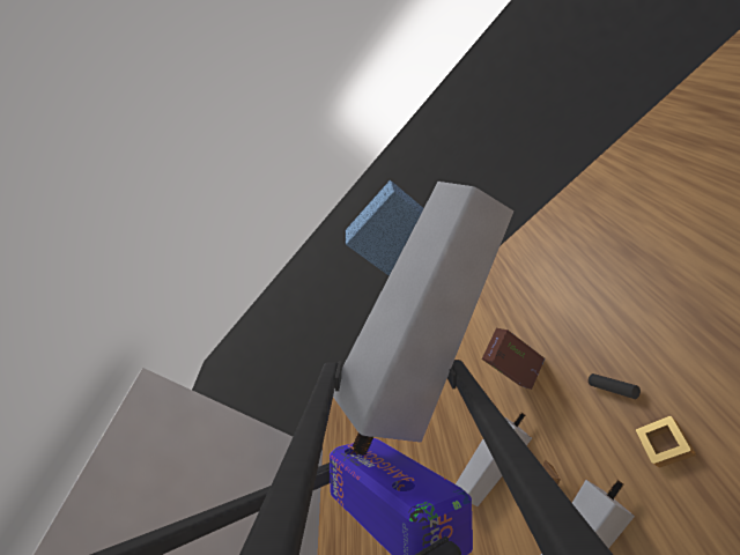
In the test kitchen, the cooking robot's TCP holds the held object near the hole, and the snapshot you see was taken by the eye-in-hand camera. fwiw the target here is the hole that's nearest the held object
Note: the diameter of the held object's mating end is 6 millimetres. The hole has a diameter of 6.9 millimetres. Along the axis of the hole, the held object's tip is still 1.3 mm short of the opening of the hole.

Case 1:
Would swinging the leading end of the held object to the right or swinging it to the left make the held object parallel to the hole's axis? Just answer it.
right

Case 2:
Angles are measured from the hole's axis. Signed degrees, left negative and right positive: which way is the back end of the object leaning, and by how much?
+25°

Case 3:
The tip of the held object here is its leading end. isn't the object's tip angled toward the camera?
no

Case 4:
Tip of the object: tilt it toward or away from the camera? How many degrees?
Toward, 8°

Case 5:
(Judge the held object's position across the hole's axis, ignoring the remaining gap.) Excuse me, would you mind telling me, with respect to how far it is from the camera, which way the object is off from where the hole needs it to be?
Too near the camera

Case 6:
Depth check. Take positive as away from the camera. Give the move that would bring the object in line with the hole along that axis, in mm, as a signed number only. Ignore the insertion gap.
+2.8

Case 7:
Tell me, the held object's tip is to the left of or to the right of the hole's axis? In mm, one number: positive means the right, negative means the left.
1.9

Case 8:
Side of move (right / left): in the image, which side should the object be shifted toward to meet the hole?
Left
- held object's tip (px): [359, 450]
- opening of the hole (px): [353, 451]
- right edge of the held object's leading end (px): [366, 453]
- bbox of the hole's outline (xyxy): [344, 447, 363, 455]
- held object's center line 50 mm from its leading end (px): [416, 324]
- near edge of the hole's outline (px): [354, 455]
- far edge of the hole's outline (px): [353, 447]
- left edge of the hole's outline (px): [344, 451]
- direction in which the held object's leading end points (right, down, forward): [-0.40, 0.91, 0.09]
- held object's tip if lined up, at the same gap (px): [353, 447]
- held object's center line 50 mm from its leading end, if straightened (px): [354, 310]
